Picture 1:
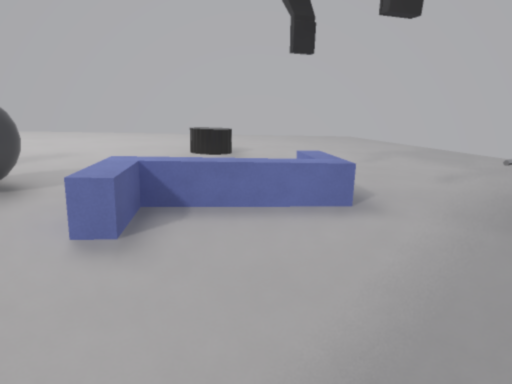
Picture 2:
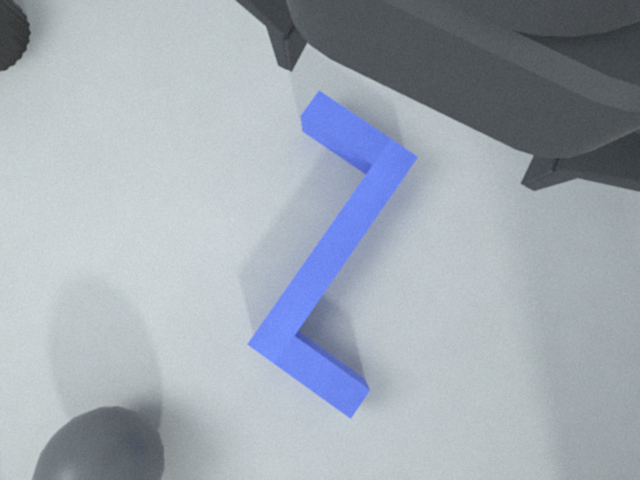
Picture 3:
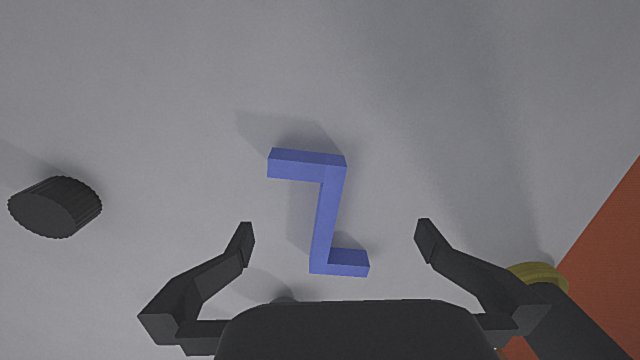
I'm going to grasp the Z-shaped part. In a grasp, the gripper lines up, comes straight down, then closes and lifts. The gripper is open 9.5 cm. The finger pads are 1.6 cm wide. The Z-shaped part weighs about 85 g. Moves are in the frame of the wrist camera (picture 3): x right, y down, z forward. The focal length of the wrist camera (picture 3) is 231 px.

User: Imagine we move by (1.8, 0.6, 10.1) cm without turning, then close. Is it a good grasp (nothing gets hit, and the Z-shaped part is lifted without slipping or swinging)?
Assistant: Yes.
